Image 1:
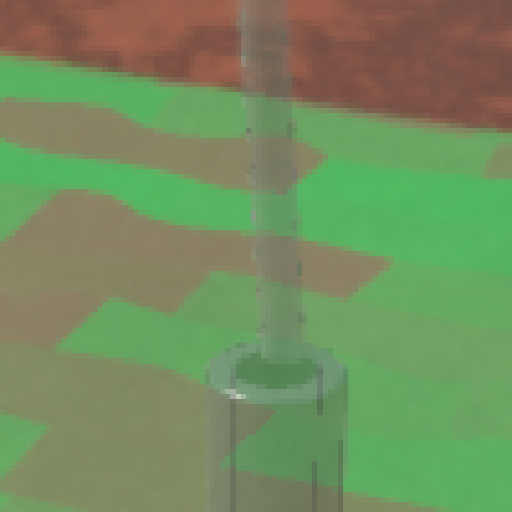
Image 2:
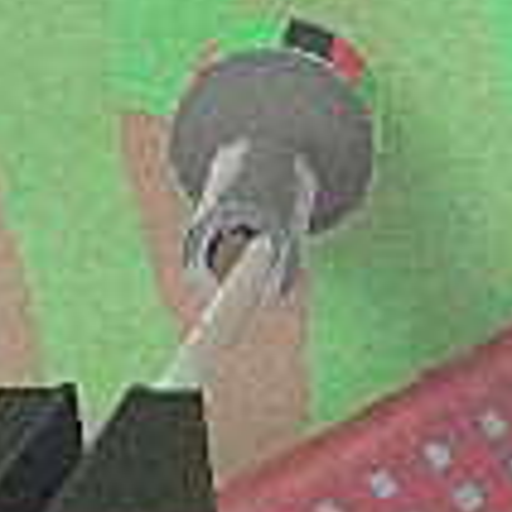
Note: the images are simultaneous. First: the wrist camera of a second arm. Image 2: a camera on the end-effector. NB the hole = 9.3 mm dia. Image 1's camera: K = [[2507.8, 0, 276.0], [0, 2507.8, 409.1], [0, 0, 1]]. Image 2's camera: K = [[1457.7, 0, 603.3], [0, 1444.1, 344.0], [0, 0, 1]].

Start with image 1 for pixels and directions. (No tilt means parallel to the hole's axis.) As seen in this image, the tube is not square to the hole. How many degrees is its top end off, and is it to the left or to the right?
3 degrees, to the left
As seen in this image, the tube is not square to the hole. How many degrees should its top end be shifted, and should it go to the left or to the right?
3 degrees, to the right
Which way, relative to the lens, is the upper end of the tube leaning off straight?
Toward the lens
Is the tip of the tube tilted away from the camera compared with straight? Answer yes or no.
yes
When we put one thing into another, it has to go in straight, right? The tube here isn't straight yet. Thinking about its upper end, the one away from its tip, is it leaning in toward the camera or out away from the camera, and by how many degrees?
In toward the camera, 6 degrees.
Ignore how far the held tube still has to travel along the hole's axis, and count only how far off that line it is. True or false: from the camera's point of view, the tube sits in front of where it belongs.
False
